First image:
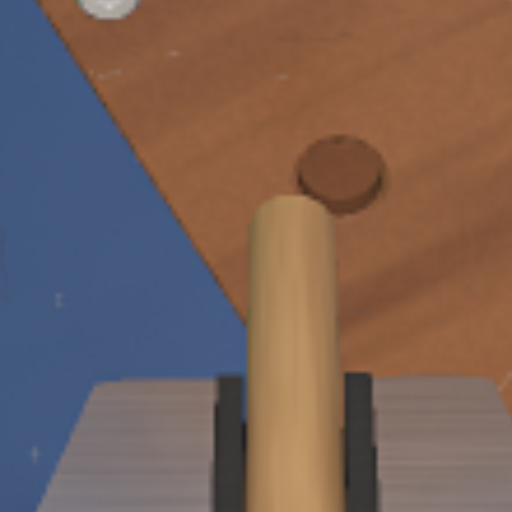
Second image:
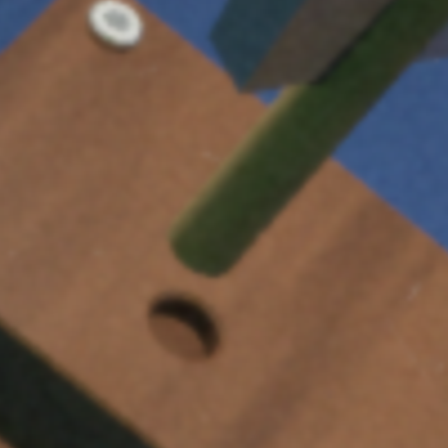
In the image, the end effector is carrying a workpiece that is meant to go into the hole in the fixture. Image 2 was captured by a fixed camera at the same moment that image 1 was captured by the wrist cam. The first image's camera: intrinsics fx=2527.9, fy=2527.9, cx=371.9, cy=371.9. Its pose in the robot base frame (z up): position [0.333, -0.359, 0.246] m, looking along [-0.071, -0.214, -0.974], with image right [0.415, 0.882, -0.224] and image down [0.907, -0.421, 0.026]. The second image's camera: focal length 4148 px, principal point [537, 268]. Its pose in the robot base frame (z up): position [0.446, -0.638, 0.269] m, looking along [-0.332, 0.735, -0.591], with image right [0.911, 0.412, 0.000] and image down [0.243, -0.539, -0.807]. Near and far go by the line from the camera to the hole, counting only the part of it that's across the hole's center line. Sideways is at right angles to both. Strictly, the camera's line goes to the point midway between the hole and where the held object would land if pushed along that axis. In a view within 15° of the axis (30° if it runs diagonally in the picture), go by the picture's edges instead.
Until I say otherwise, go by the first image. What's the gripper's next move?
Tilt the workpiece's tail end 3° to the near side, pivoting on its tip. Move the workpiece 3.6 mm right and 1.3 mm to the far side. Then push it straight in.

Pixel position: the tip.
[292, 232]

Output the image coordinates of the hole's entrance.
[340, 180]

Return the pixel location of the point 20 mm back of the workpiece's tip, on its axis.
[294, 382]

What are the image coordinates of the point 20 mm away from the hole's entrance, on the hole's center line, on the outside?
[344, 303]

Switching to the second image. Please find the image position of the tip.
[202, 244]

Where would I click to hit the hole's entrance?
[186, 326]

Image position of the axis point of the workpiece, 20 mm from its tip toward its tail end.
[316, 111]

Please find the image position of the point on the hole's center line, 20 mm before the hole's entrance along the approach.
[289, 189]

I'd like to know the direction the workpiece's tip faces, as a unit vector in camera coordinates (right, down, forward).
[-0.51, 0.52, 0.69]

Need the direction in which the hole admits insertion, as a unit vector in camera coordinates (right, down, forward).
[-0.47, 0.56, 0.68]

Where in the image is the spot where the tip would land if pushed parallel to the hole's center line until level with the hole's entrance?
[145, 321]

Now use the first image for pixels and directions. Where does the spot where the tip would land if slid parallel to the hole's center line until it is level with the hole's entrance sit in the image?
[292, 165]
